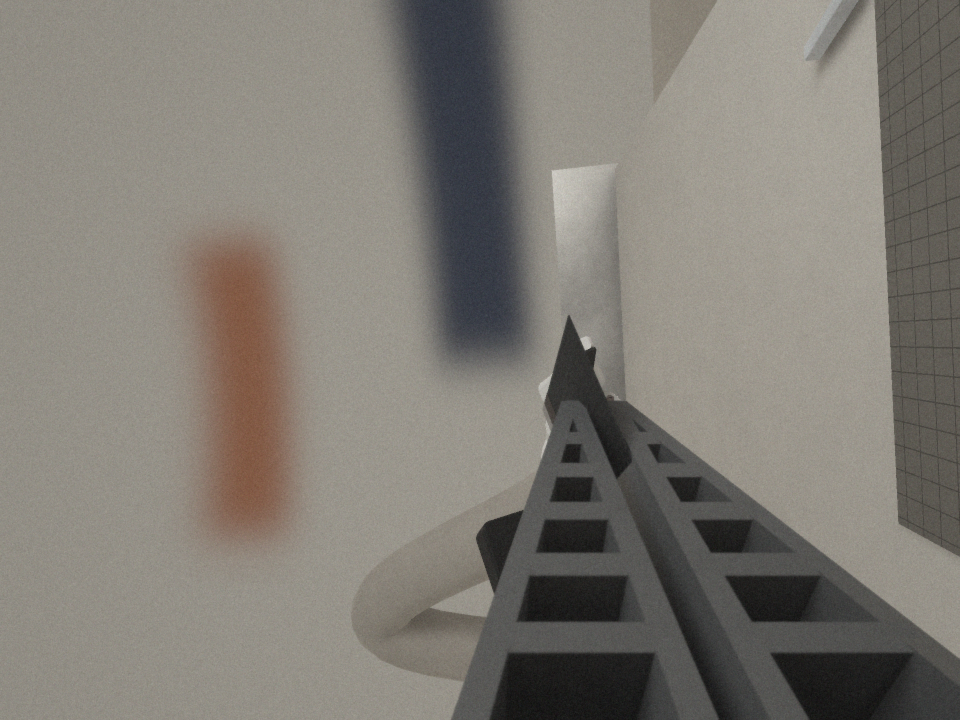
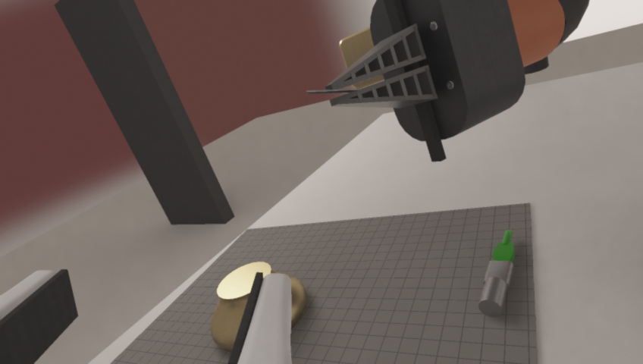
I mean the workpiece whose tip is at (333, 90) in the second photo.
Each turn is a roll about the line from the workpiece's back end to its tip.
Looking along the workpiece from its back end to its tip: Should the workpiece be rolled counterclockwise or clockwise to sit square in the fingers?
clockwise
